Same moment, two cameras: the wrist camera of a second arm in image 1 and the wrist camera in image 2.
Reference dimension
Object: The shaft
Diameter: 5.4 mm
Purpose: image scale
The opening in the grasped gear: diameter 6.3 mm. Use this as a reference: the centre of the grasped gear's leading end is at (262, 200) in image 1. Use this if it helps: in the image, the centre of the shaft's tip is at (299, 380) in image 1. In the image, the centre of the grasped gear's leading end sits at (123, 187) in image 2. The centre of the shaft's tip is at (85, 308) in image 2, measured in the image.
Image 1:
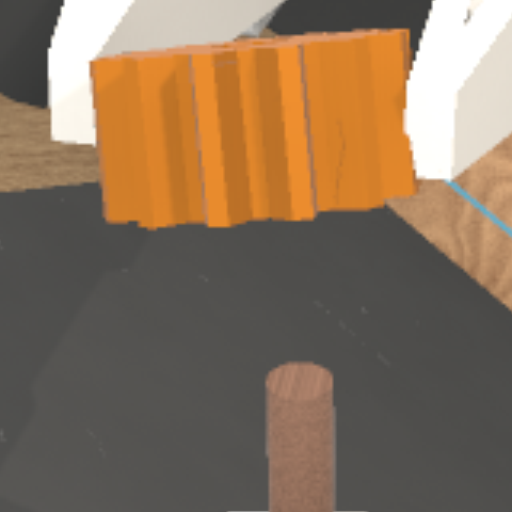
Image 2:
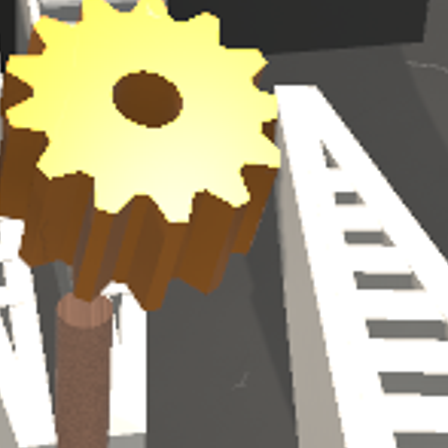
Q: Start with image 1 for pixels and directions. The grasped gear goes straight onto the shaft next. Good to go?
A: No. Swing the grasped gear's rear end 4 deg right and 19 deg to the near side, pivoting on its leading end. Move the grasped gear 0.27 cm right and 0.27 cm to the near side. Then push it straight on.
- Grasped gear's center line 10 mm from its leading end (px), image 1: (250, 72)
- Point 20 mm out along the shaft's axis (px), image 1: (297, 155)
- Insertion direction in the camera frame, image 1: [0.02, 0.91, 0.41]
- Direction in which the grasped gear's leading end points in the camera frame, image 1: [0.09, 0.99, 0.09]
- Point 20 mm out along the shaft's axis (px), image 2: (90, 125)
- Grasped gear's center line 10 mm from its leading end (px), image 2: (143, 115)
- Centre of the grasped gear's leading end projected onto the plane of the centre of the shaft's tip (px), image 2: (118, 324)
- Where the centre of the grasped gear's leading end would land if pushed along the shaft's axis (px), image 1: (266, 363)
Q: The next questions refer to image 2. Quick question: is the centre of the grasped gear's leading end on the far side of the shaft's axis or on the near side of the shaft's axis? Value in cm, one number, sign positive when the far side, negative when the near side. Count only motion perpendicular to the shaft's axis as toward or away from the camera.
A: -0.20
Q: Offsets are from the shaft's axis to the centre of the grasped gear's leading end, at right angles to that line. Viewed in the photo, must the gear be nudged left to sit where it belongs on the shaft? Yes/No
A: Yes
